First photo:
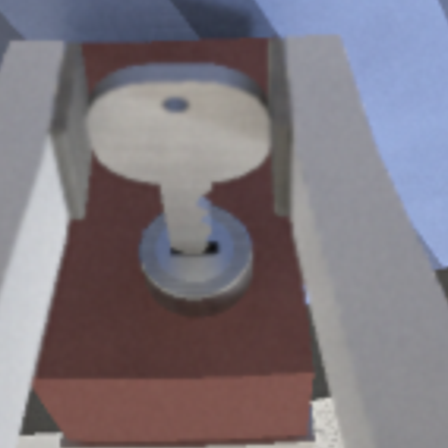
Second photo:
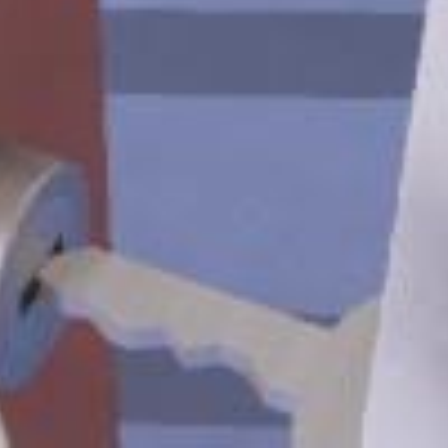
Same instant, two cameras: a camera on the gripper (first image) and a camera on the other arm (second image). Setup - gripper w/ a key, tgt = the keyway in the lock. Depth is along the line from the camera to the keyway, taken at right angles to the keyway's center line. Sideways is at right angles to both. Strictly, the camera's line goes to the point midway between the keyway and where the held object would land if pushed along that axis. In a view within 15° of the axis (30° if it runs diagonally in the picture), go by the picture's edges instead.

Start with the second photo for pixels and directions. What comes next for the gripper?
It's lined up and straight, so push it straight in.
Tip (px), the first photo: [194, 248]
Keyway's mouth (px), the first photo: [194, 248]
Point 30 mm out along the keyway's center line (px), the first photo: [182, 162]
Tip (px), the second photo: [43, 275]
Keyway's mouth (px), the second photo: [41, 275]
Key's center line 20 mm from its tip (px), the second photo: [249, 349]
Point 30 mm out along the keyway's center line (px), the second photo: [357, 386]
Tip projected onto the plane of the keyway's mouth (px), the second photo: [41, 275]
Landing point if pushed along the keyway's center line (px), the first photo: [194, 249]
